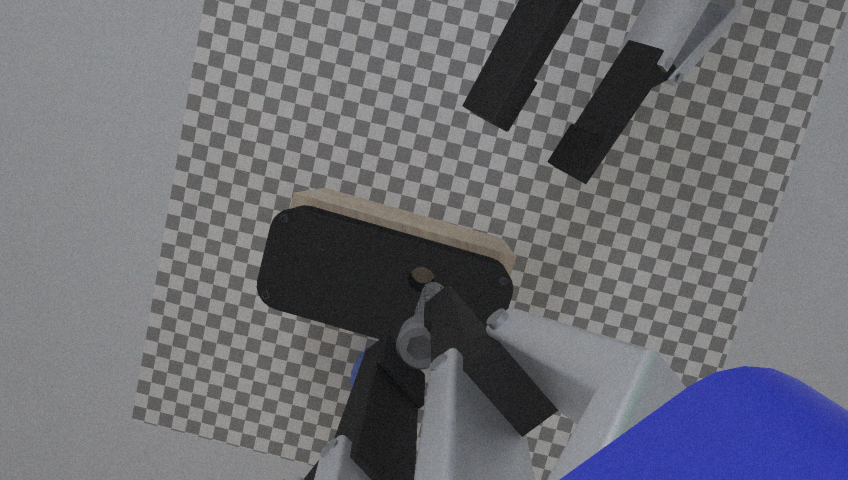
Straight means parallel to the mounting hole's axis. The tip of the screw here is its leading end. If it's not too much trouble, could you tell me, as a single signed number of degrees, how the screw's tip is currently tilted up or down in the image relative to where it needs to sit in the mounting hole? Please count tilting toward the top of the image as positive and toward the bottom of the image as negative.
+5°

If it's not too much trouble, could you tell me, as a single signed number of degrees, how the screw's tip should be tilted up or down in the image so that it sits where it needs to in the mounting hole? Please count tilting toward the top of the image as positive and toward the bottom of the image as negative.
-5°

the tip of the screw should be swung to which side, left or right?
left

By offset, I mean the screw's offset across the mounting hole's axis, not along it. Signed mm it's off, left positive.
-5.6 mm

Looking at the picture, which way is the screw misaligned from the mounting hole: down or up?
Down
